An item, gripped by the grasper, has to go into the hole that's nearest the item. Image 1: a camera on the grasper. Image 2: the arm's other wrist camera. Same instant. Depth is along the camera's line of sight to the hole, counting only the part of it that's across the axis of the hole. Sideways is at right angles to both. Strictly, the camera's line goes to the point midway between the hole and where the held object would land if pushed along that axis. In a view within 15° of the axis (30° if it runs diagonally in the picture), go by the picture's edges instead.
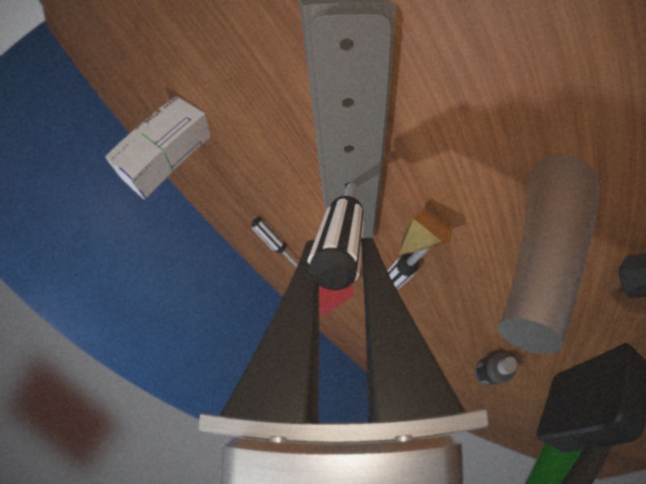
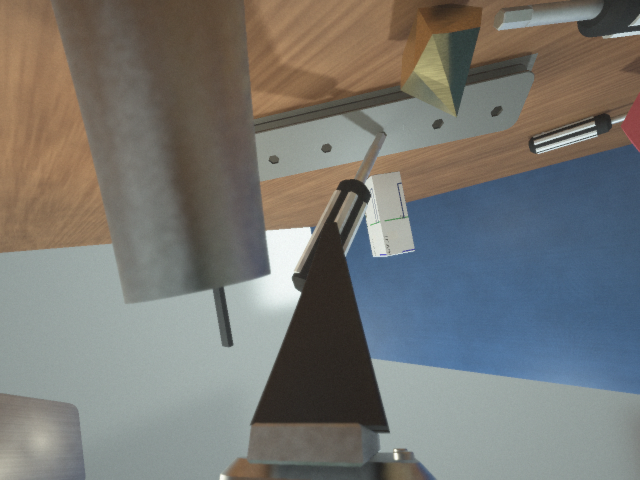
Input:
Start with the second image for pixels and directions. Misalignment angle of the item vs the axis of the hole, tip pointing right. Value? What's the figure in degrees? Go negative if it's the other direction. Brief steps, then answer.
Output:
Tip at [380, 136]
50 mm back along its center line: [346, 208]
If it were straight, that would be at [405, 201]
The difference has a component of 58.5 px left
At about 2.19 px/mm, that's 58.5 / 2.19 = 26.7 mm
Its rear end leans asin(26.7 / 50) = 32° that way, so its tip points right
Answer: 32

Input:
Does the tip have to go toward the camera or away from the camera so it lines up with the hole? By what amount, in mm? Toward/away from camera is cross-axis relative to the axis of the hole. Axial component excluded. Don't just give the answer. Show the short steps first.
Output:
The second image: tip at [380, 136], hole at [381, 136]
The first image: tip at [351, 186], hole at [349, 185]
Let g be the gap along the axis, d the offset away from the second image's camera, and s the offset to the right in the second image
s ≈ 0.0 mm
In the second image it looks -0.2 mm out along the axis: 0.6 g + 0.8 d = -0.2
In the first image it looks 1.4 mm across the axis (right is positive): -0.97 d + 0.25 s = 1.4
Solving: g = 1.6 mm, d = -1.4 mm
Answer: Away, 1.4 mm

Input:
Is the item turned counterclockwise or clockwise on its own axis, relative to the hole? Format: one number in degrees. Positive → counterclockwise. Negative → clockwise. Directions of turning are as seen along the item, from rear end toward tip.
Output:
1
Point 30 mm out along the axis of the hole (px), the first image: [351, 225]
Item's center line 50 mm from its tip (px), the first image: [344, 220]
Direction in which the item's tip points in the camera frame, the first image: [0.16, -0.48, 0.86]
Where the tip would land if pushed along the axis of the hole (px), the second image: [380, 134]
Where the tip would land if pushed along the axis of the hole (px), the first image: [351, 184]
